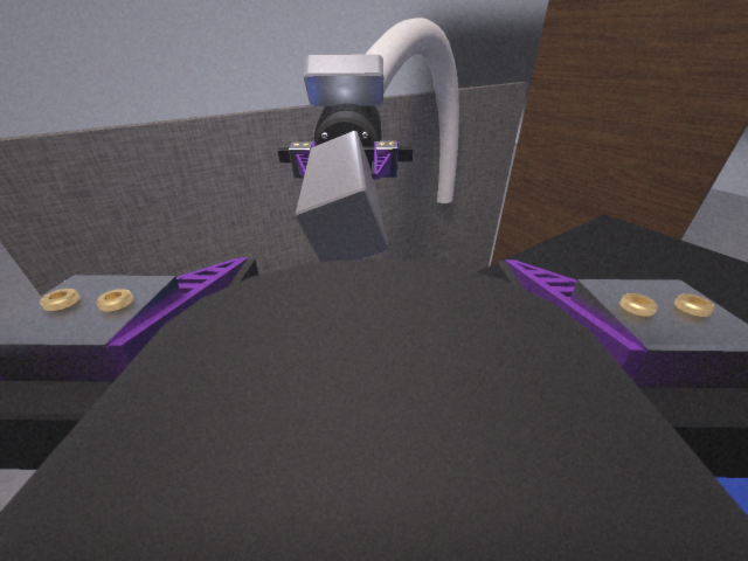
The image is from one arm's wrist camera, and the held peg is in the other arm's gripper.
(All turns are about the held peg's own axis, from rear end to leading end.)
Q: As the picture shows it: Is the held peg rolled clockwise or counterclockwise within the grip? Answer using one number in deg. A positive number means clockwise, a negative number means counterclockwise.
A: -19
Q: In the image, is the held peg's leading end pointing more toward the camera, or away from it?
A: toward
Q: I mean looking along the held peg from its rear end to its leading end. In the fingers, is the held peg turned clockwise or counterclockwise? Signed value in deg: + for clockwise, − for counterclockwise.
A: 19
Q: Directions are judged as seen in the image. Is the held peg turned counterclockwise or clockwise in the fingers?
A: counterclockwise
